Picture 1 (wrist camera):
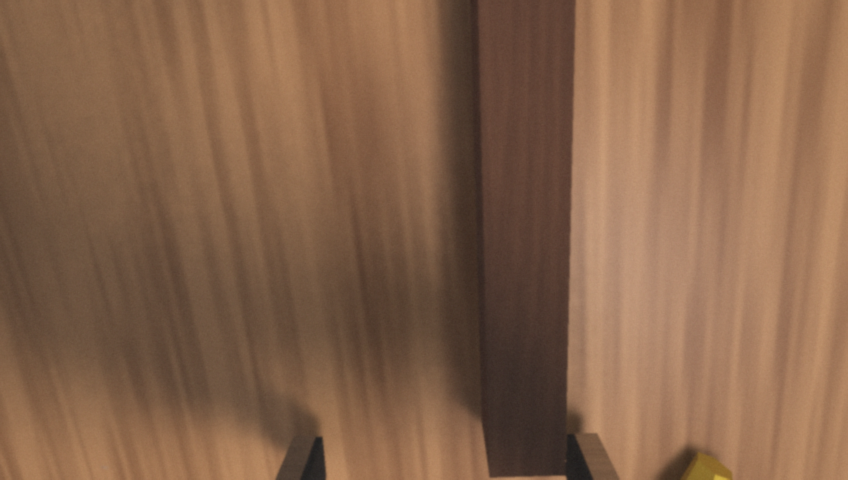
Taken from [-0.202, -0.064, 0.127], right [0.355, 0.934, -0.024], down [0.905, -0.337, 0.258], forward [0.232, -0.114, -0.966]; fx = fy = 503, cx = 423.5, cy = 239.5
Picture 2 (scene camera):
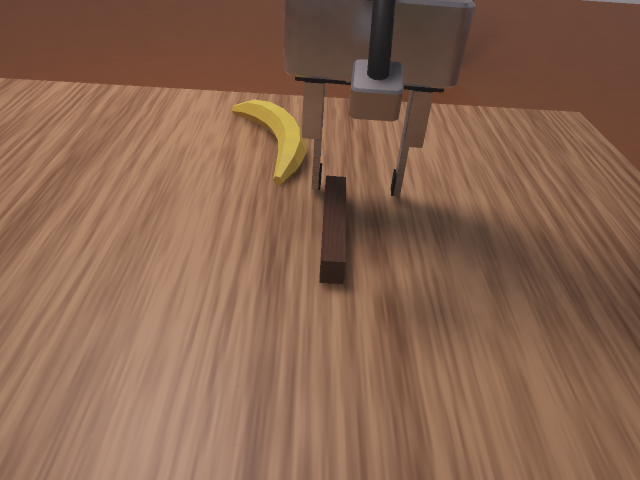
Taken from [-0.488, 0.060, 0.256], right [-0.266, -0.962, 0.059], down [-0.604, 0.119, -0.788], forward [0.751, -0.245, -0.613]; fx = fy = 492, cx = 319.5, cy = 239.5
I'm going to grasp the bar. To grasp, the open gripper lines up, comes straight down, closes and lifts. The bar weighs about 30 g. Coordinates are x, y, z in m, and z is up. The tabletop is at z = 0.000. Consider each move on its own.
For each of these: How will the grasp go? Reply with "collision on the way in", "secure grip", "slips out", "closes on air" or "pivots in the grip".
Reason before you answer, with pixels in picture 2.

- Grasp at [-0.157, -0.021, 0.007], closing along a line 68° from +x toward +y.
Open fingertips: [251, 219] and [329, 228]
Their height above the table: 0.007 m
Way in: a finger hits the bar at [333, 210].
Answer: collision on the way in

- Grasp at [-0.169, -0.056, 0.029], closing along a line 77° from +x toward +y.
Open fingertips: [294, 205] and [375, 207]
Their height above the table: 0.029 m
Way in: clear.
Between the pads: nothing. They close 0.007 m short of it.
Answer: closes on air
